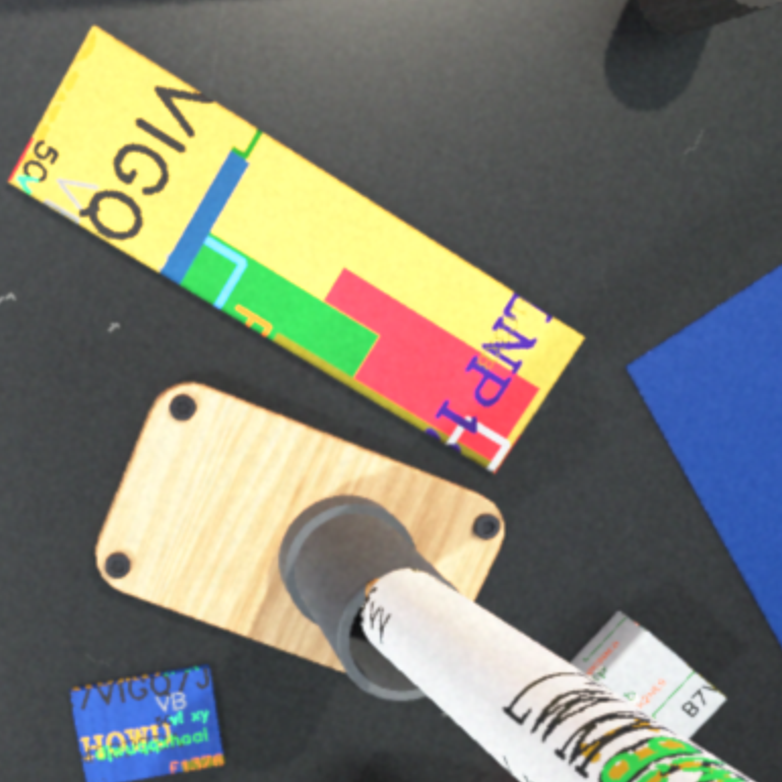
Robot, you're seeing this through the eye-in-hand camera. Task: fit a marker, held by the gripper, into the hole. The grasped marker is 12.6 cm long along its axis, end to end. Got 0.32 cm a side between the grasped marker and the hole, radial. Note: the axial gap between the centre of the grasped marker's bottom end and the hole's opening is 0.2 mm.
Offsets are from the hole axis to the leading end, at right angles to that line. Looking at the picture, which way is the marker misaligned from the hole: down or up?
Up
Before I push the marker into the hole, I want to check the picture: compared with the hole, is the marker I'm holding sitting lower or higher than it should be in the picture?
higher
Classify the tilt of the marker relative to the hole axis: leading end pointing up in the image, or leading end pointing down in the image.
Down
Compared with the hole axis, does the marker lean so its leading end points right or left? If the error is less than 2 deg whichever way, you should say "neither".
Left
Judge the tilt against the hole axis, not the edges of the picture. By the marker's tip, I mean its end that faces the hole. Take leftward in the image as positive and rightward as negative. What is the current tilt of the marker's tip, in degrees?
4°
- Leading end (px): [369, 584]
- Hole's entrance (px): [406, 637]
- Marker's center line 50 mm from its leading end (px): [498, 684]
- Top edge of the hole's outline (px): [409, 581]
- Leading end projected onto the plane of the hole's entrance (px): [369, 584]
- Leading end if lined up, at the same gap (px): [406, 637]
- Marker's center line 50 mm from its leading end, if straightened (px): [471, 709]
